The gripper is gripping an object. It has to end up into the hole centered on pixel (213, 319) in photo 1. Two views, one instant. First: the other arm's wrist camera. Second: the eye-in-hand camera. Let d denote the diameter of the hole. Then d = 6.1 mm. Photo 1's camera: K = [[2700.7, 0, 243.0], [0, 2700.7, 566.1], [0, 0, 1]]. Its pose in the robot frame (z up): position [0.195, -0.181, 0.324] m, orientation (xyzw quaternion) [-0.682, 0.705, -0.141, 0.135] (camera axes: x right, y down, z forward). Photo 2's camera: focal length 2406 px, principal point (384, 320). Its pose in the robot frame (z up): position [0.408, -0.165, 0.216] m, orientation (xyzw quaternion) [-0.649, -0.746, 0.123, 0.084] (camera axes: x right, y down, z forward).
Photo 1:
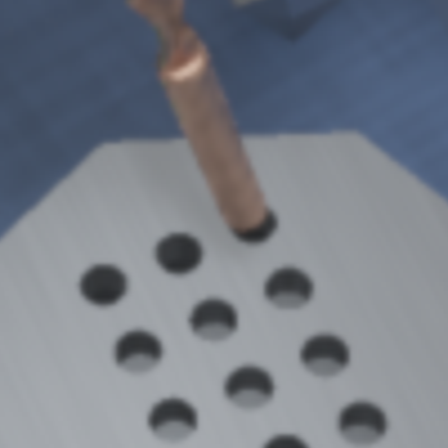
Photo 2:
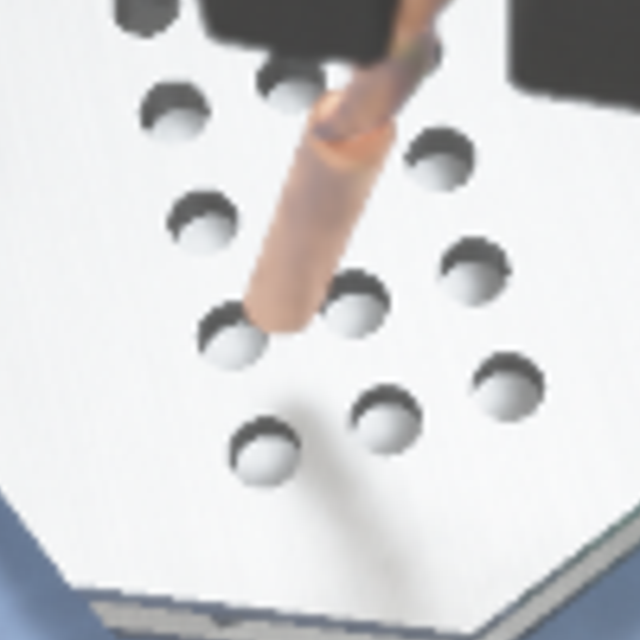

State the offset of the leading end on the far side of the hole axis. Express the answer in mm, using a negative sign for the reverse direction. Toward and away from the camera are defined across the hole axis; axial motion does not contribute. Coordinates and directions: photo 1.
5.8
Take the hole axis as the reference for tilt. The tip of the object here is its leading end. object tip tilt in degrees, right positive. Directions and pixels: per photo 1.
11
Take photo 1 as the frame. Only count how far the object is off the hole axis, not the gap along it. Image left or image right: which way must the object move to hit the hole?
Image left
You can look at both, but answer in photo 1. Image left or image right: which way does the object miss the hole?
Image right
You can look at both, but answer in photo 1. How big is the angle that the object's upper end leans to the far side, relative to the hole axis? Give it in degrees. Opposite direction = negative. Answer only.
-3
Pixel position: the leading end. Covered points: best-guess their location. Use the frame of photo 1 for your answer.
(244, 210)
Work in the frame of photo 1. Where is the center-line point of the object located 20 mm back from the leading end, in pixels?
(210, 130)
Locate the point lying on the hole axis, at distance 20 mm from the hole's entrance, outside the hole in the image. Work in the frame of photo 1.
(212, 240)
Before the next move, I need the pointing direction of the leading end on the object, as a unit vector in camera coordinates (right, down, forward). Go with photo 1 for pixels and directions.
[0.19, 0.33, 0.92]
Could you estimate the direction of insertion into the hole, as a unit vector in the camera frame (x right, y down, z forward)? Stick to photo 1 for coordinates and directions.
[0.00, 0.38, 0.92]
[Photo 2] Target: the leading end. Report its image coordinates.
(280, 303)
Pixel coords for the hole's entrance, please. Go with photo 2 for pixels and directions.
(353, 303)
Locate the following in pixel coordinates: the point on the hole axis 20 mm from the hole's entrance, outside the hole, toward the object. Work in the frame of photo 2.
(341, 223)
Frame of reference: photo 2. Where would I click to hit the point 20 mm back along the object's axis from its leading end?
(317, 212)
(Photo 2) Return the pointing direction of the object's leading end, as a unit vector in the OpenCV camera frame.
[-0.17, 0.30, 0.94]
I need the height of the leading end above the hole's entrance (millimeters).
16.6
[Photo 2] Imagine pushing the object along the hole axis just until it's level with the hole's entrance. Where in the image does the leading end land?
(295, 363)
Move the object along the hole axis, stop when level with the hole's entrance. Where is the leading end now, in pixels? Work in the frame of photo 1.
(244, 278)
